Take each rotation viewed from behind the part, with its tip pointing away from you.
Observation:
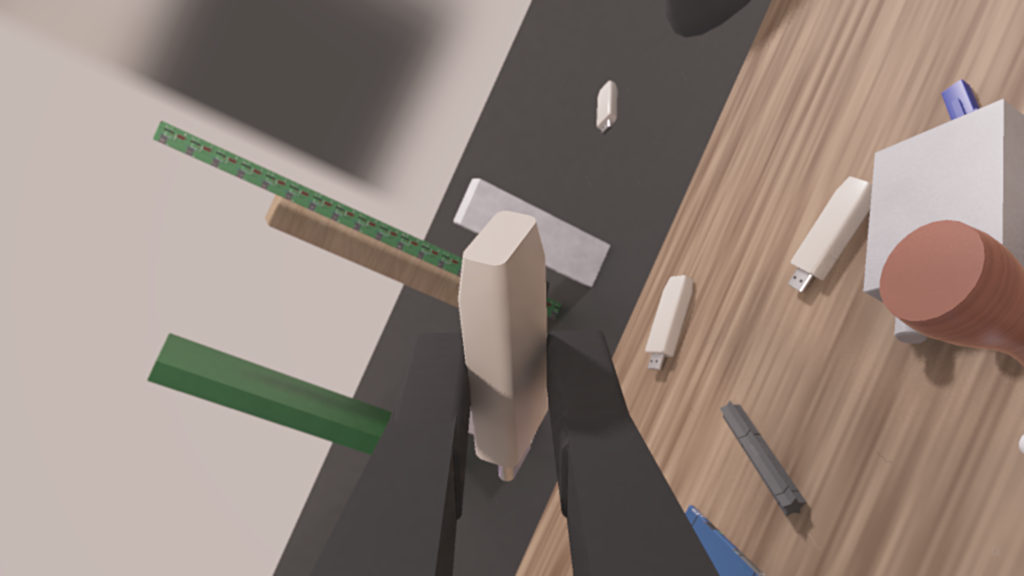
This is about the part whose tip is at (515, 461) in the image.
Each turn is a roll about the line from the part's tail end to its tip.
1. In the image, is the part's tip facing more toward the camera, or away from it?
away
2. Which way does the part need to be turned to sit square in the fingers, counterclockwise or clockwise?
counterclockwise
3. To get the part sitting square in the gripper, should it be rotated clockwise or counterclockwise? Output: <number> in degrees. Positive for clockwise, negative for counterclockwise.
-25
